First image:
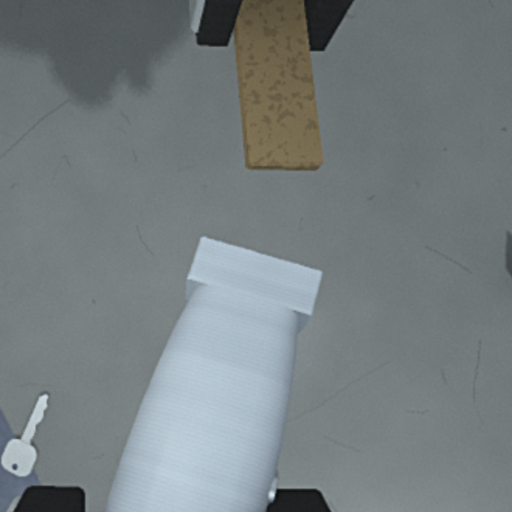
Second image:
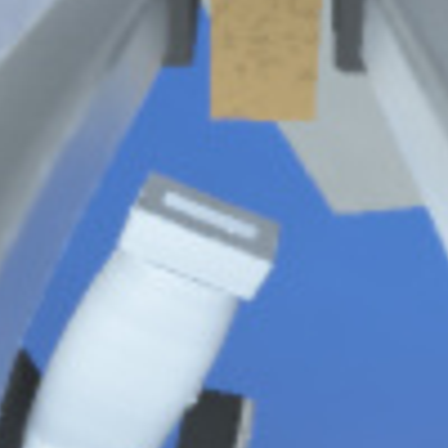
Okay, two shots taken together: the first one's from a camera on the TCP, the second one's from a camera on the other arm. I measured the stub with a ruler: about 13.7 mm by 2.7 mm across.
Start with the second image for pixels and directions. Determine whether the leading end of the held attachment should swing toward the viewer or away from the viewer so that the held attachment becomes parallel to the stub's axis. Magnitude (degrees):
2.3° toward
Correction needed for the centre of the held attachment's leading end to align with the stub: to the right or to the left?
right
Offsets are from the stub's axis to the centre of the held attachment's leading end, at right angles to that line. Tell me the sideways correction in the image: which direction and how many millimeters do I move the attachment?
Right, 6.8 mm
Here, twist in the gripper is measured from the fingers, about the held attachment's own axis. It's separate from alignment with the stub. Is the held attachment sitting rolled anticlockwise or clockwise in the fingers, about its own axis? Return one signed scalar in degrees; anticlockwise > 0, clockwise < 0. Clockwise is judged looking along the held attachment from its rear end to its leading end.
-0.6
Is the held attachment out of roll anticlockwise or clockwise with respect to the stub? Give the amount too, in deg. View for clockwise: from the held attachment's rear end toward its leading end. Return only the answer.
6.9° anticlockwise
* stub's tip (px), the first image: (284, 168)
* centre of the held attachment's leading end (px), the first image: (257, 264)
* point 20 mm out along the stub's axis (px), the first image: (295, 274)
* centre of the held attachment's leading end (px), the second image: (211, 216)
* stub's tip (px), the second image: (262, 117)
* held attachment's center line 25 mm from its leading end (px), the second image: (151, 324)
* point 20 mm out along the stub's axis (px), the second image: (258, 224)
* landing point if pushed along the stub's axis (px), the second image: (211, 116)
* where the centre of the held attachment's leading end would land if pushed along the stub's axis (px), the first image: (248, 166)
